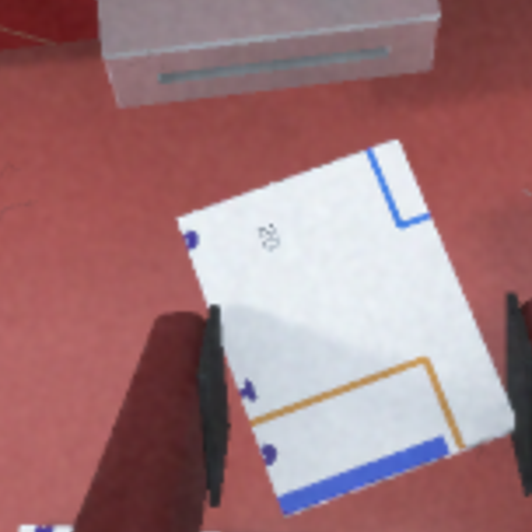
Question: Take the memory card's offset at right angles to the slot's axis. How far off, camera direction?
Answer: 1.4 mm too far from the camera.
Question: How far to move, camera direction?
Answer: 1.4 mm toward the camera.
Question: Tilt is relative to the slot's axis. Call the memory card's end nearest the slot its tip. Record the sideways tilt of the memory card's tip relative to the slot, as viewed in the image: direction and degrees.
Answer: Left, 13°
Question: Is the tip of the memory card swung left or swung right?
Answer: It's swung left.
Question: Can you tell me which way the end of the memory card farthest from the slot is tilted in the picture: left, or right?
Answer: Right
